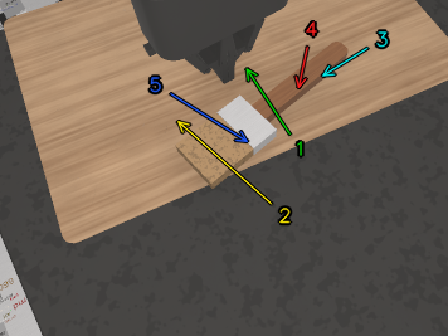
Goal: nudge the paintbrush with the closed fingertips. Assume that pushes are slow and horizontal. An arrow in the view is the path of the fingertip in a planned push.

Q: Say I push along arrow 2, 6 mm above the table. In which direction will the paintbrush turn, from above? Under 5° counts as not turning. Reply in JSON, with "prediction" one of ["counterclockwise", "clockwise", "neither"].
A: {"prediction": "clockwise"}
